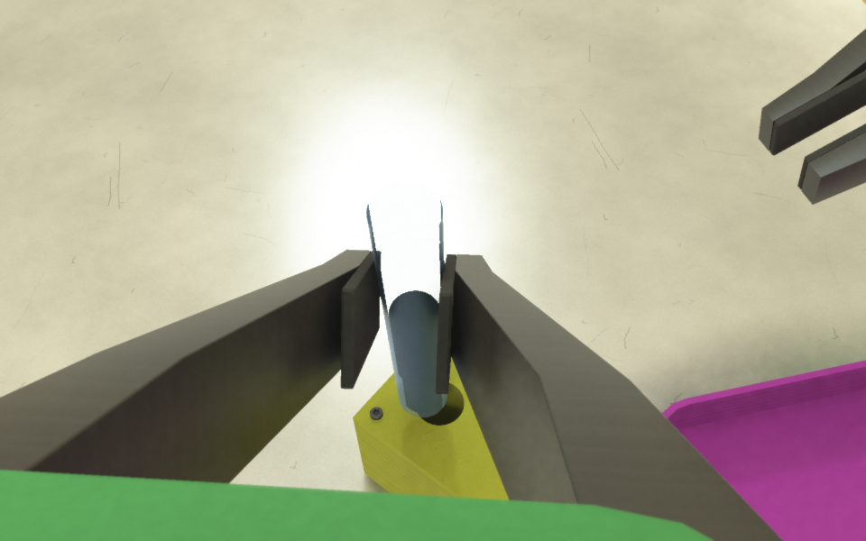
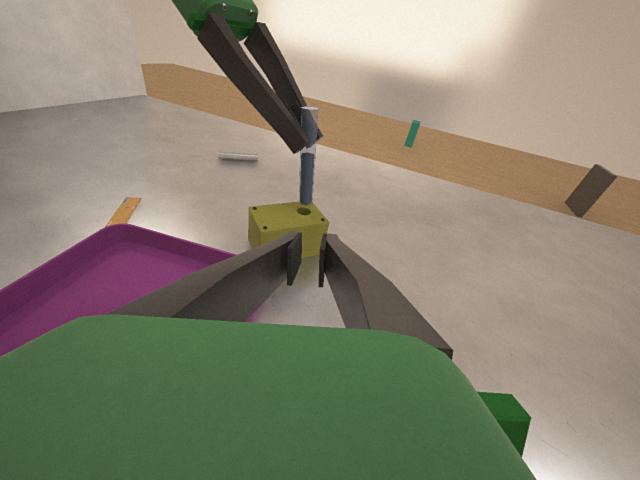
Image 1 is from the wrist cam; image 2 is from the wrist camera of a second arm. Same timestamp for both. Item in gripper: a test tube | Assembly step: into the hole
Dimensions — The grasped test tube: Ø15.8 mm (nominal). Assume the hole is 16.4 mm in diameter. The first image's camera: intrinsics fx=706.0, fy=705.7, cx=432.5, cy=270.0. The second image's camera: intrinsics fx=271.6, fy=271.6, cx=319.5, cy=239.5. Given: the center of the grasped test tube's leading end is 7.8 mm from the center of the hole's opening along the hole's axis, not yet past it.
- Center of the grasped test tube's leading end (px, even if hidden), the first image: (423, 395)
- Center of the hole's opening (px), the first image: (439, 402)
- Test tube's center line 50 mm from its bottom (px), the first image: (415, 321)
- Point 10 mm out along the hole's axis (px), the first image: (439, 387)
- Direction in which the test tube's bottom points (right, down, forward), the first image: [0.03, 0.54, 0.84]
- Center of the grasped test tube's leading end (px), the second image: (305, 203)
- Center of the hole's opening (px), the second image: (303, 211)
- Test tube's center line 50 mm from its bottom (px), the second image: (307, 158)
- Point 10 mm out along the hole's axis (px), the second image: (304, 203)
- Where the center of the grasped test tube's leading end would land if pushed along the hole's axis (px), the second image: (304, 209)
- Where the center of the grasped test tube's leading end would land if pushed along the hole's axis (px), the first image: (423, 406)

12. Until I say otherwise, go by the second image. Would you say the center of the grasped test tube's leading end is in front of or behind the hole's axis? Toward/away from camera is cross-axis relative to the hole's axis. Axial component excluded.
Behind

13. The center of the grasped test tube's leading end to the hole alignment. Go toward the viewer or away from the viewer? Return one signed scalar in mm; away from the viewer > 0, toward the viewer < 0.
-5

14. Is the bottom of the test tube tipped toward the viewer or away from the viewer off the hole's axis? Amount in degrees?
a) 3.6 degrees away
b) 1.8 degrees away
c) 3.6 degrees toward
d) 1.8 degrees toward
c

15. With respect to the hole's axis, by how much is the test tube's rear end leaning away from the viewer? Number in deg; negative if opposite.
3.6

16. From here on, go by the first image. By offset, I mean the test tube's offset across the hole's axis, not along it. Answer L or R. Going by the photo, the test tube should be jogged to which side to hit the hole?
R

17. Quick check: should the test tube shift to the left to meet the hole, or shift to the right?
It should shift to the right.
